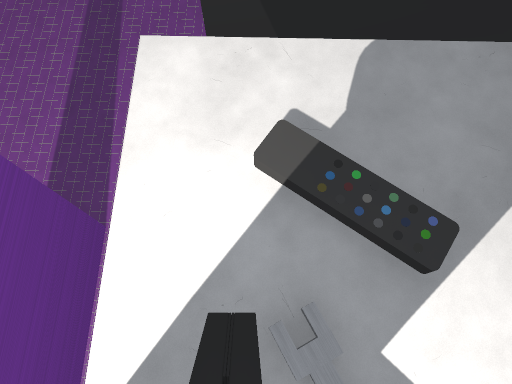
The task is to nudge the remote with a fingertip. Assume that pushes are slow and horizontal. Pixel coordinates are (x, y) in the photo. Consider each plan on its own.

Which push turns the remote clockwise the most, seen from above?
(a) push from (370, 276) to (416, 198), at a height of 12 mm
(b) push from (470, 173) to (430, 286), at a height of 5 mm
(b)

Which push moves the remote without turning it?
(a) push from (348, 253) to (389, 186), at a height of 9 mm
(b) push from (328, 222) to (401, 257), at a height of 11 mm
(b)

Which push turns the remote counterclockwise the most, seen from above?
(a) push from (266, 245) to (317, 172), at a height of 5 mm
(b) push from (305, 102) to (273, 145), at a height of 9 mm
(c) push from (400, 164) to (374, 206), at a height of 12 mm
(b)
